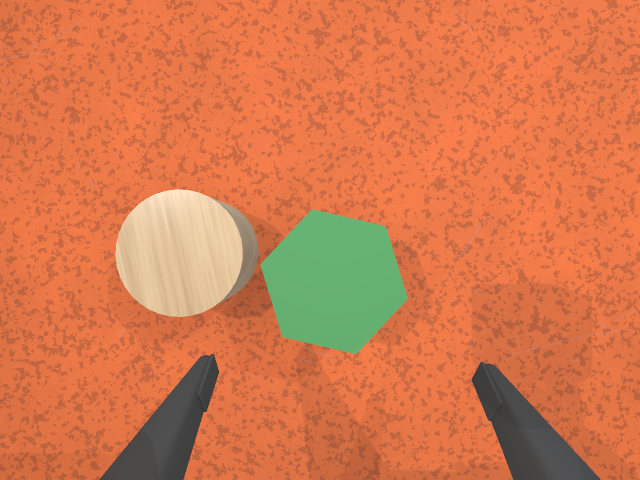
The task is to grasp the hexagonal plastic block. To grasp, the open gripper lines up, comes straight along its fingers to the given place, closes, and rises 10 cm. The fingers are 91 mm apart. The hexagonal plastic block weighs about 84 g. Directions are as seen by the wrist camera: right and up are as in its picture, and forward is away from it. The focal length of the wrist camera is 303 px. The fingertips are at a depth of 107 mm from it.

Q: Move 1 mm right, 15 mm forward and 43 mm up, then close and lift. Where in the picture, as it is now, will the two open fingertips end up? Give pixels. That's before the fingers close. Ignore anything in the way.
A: (233, 240) and (459, 246)

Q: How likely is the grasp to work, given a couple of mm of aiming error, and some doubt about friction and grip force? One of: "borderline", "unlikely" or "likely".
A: borderline

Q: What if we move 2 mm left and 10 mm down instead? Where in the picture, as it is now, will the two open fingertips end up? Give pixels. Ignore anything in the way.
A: (210, 392) and (468, 400)
